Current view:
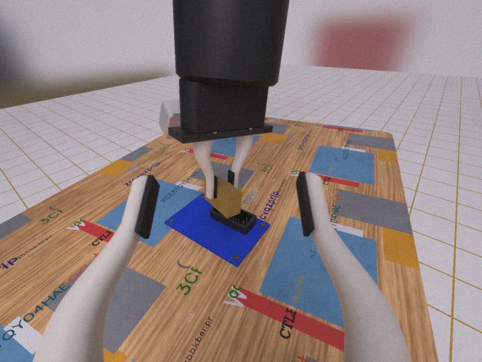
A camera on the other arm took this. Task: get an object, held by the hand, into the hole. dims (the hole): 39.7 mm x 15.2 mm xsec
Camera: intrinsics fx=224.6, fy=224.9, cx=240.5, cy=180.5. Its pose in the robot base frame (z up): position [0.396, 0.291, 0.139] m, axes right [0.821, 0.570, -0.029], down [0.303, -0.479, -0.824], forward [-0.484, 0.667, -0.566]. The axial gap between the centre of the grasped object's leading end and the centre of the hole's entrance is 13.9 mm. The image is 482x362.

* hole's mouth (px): (232, 212)
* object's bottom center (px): (221, 205)
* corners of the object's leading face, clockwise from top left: (204, 198), (216, 194), (240, 213), (226, 218)
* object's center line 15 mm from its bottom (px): (222, 191)
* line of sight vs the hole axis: 48°
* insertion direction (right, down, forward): [0.03, 0.82, 0.57]
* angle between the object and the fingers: 0°
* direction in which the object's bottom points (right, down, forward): [-0.08, 0.89, 0.44]
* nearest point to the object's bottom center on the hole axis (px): (231, 202)
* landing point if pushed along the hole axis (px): (222, 216)
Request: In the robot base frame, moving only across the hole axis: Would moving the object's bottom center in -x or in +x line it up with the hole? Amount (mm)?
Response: 5.1 mm +x
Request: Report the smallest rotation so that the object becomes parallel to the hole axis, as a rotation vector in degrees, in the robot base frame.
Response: [10, 0, 0]
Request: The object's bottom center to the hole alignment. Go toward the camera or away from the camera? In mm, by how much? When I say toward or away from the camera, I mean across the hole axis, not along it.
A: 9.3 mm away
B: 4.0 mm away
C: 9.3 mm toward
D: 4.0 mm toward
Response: B
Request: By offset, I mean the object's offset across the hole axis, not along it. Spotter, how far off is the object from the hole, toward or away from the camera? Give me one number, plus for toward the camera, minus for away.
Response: +4.0 mm
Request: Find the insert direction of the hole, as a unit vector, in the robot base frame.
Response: [0.00, 0.00, -1.00]
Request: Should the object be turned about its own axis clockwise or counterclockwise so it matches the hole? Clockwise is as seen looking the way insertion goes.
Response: counterclockwise
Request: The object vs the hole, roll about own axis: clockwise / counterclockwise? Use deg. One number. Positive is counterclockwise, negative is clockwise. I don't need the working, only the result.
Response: -17
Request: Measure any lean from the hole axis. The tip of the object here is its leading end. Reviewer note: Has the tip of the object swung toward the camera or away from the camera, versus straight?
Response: The tip has swung 8° toward the camera.
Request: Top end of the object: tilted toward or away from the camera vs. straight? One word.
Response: away
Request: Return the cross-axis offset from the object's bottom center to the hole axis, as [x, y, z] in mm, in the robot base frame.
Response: [5.1, 9.7, 0.0]
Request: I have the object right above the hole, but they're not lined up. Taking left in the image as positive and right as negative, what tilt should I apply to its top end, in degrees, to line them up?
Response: 7°
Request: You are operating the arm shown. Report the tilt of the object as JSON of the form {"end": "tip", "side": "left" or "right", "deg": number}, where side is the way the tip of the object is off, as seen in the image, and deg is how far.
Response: {"end": "tip", "side": "left", "deg": 7}
